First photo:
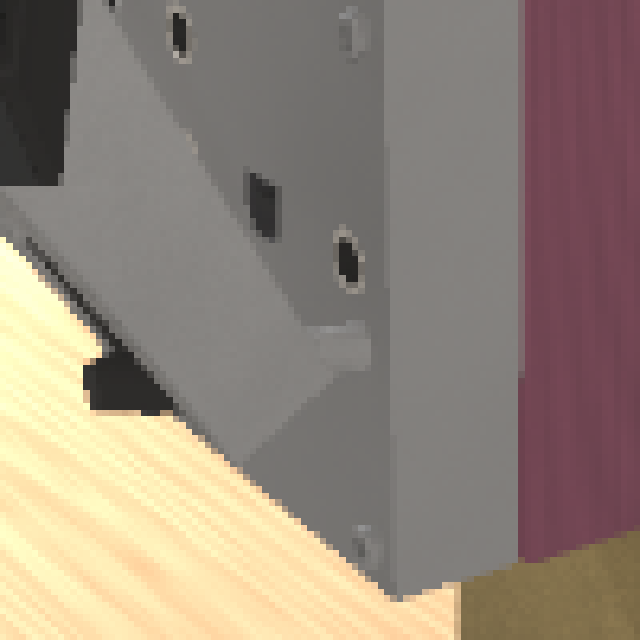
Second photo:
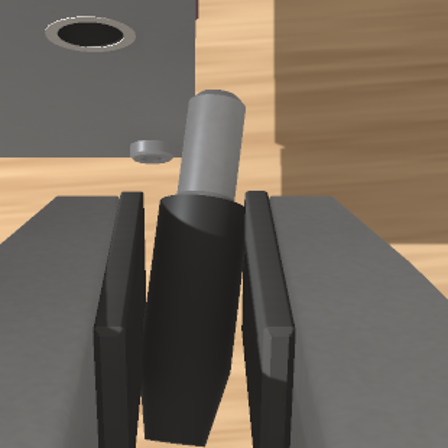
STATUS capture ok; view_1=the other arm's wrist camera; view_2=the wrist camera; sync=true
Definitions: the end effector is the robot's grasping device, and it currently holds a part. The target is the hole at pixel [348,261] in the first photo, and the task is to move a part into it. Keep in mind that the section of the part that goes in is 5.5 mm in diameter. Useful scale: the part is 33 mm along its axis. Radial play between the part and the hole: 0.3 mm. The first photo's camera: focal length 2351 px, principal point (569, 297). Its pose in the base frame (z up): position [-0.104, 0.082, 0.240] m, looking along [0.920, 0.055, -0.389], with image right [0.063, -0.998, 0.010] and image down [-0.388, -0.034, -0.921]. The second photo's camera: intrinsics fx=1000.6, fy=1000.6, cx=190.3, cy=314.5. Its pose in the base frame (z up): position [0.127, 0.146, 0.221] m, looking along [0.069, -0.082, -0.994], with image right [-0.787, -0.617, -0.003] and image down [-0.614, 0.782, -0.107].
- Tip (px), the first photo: (369, 344)
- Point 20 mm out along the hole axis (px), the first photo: (197, 297)
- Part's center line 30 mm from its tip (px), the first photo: (119, 382)
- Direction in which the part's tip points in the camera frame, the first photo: [0.89, -0.13, 0.44]
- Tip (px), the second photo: (218, 97)
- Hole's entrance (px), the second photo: (90, 34)
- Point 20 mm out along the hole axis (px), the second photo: (88, 251)
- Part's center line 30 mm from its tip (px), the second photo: (179, 407)
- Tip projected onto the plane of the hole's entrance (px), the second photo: (218, 56)
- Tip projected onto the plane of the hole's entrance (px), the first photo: (399, 337)

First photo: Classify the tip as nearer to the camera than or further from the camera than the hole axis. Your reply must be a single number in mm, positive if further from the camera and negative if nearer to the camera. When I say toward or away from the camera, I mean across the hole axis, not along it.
-8.1

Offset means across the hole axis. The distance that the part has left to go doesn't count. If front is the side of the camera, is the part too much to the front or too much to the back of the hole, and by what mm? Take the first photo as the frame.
Too much to the front, 8.1 mm.

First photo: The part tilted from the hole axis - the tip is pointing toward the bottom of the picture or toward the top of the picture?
Down

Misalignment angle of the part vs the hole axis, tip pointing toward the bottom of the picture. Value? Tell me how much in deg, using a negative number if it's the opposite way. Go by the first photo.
5.4

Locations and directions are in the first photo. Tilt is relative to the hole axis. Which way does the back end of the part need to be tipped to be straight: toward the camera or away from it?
The back end needs to be tipped toward the camera.

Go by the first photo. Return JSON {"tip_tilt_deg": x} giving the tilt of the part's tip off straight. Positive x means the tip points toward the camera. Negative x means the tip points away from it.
{"tip_tilt_deg": 5.2}
